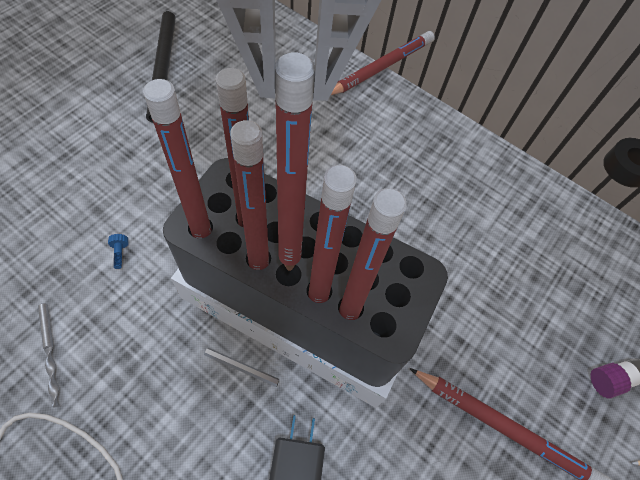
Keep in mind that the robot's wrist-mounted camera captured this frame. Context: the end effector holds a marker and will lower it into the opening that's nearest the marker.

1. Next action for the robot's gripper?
It's lined up and straight, so guide it straight in.

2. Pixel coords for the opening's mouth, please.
(288, 274)

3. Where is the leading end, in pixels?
(289, 271)

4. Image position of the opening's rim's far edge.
(289, 262)

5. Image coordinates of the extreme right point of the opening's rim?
(301, 274)

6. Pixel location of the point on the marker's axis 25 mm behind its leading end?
(290, 251)

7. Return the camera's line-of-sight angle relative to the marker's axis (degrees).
24

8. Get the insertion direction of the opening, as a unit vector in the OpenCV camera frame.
[-0.07, 0.46, 0.88]

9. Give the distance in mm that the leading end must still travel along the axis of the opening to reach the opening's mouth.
3.7 mm

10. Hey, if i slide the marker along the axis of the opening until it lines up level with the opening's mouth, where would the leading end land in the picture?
(289, 274)

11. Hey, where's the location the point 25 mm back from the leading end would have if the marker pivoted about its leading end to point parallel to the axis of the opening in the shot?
(290, 251)
